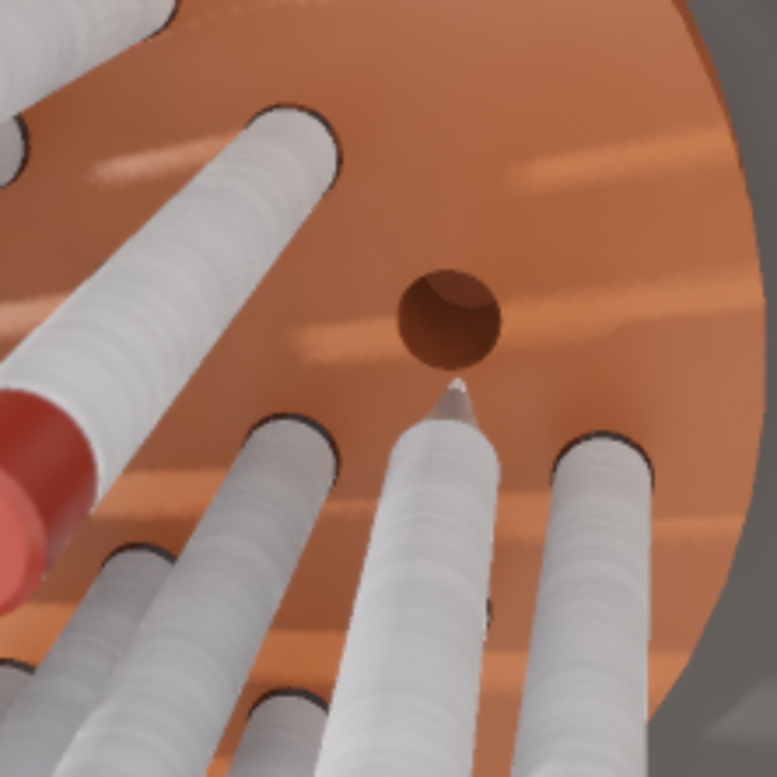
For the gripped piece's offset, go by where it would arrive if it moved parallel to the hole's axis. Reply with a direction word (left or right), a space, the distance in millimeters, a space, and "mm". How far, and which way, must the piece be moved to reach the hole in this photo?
left 3.4 mm
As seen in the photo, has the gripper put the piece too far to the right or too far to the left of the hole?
It has put it too far to the right.
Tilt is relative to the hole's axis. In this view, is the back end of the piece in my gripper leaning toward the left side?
No
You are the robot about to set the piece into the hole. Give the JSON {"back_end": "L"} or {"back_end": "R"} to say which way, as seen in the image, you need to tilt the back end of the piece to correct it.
{"back_end": "L"}
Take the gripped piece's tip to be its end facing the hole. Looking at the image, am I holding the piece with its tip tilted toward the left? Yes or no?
Yes
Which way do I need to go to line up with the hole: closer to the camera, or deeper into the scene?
Closer to the camera.
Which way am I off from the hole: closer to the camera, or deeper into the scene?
Deeper into the scene.
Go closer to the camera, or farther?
Closer.
